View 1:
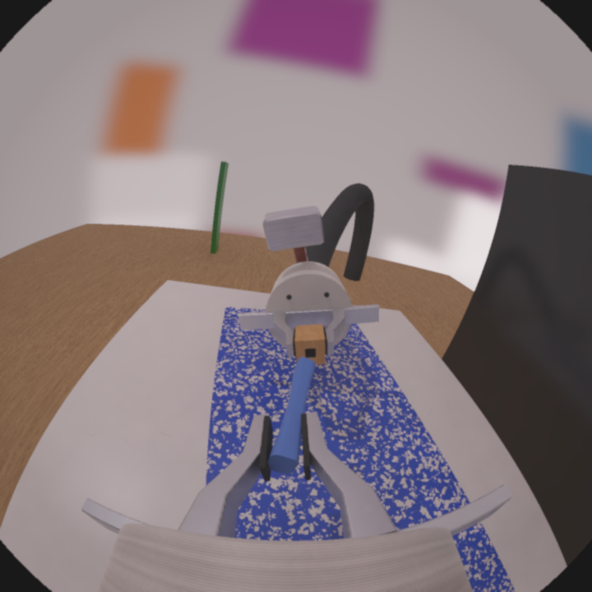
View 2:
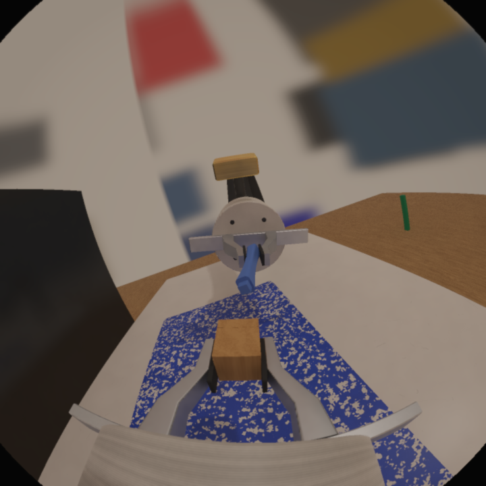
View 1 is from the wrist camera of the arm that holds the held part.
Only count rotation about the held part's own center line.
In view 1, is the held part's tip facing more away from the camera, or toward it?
away
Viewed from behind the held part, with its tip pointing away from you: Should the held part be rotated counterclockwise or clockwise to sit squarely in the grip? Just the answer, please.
counterclockwise
